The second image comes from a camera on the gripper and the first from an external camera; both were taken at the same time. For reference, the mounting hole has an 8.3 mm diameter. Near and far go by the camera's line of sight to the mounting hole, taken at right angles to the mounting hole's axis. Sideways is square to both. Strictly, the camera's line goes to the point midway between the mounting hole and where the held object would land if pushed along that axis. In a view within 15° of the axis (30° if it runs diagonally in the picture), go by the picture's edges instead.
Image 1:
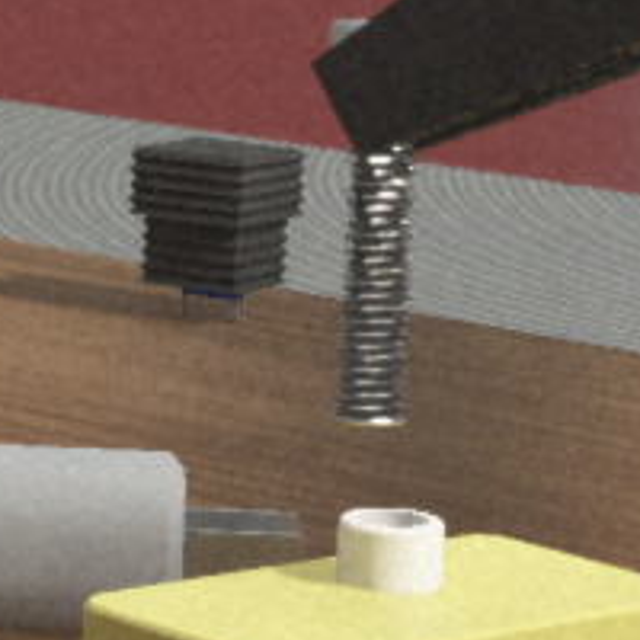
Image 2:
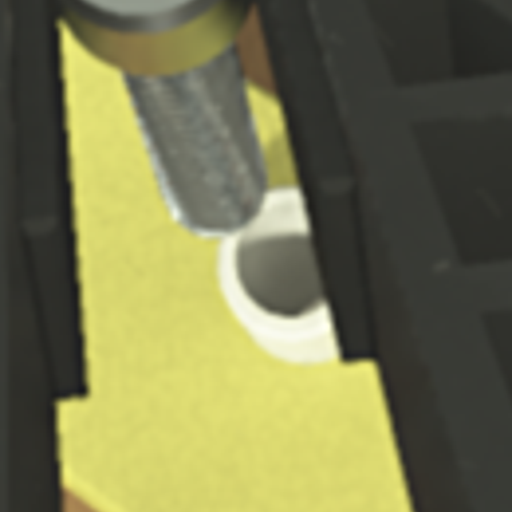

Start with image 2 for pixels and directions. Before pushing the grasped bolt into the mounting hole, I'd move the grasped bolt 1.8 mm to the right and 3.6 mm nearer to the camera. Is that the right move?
No. Tilt the grasped bolt's rear end 6 degrees to the left, pivoting on its tip. Then make that move, and push it straight in.
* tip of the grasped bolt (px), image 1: [368, 422]
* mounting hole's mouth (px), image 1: [391, 518]
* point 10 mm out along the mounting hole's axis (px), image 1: [396, 425]
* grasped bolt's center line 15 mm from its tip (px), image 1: [376, 278]
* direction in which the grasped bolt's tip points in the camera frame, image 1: [-0.05, 1.00, 0.08]
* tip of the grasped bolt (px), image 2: [214, 184]
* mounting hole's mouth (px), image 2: [288, 259]
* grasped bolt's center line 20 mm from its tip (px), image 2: [183, 74]
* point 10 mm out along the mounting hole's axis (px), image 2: [263, 217]
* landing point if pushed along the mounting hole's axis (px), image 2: [243, 231]
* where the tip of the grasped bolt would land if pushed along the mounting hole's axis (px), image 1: [363, 523]

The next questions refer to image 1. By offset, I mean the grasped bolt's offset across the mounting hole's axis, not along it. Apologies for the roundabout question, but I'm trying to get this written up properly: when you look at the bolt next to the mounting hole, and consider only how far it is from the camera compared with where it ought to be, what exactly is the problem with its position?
It's too close to the camera

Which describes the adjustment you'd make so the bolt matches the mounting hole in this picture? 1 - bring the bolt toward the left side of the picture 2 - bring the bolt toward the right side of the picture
2

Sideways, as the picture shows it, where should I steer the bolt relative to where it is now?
Further right
